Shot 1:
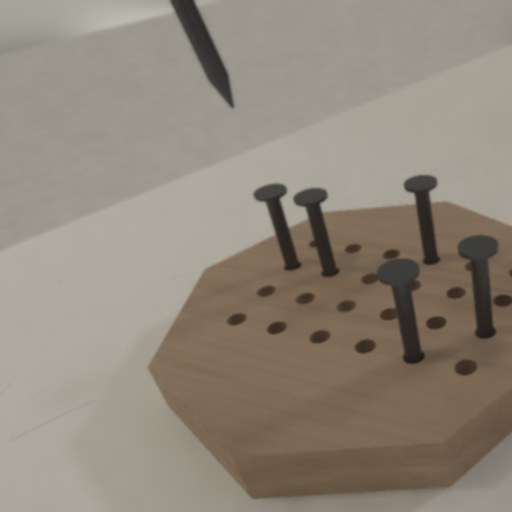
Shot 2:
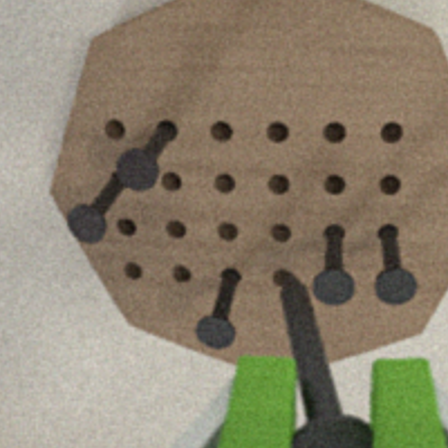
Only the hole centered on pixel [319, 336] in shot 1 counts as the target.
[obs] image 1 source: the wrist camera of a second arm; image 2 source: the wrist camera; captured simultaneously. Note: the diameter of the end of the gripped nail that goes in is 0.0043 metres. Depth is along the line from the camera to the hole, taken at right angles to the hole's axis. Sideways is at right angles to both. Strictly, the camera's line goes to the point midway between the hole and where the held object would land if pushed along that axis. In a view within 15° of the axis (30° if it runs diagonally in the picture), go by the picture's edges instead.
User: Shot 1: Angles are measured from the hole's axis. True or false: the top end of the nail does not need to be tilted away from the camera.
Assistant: True
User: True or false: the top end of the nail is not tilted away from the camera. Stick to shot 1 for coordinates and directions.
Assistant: False
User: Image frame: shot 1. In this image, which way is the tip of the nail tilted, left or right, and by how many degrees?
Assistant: Right, 8 degrees
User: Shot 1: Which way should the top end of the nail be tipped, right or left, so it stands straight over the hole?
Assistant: It should be tipped right.
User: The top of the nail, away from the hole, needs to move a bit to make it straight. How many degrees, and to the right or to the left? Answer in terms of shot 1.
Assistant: 8° to the right
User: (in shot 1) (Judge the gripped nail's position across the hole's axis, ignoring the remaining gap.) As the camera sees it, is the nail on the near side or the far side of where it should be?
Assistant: the far side
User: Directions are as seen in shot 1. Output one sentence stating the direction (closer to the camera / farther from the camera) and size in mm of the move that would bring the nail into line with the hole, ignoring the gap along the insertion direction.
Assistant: Move it 6 mm closer to the camera.
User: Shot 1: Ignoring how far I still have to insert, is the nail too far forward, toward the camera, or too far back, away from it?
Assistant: It's too far back.
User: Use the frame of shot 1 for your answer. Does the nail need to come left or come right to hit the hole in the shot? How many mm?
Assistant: Right, 4 mm
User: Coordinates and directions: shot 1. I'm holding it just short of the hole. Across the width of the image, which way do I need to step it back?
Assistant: To the right.
